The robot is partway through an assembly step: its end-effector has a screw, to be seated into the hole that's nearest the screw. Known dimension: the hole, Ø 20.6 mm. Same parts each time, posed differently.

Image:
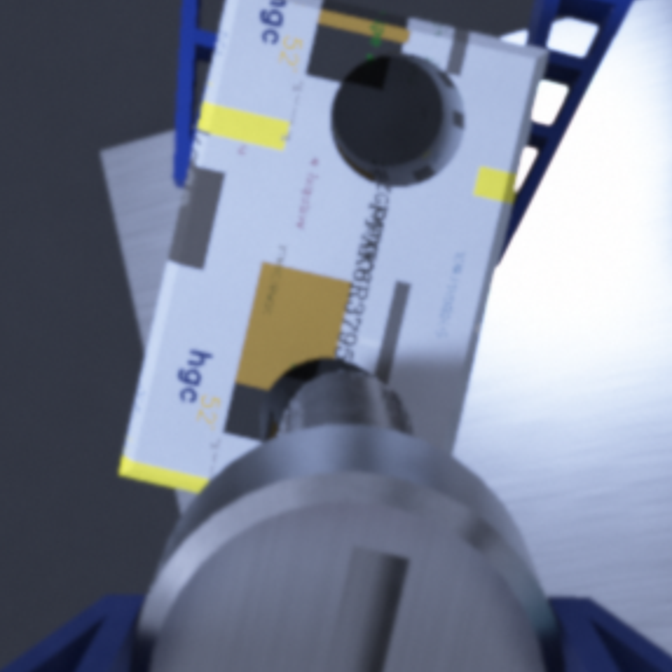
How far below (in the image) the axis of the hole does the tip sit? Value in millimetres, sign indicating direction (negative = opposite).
-0.7

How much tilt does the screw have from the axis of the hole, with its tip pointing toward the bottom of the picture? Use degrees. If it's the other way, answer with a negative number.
0.0

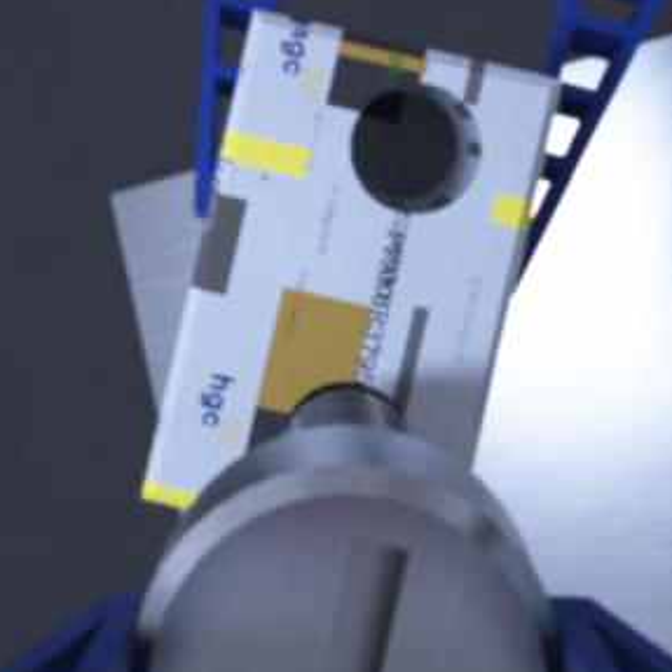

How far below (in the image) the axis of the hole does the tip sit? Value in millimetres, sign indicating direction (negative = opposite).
-1.9

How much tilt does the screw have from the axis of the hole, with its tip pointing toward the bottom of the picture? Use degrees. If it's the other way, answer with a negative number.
0.0
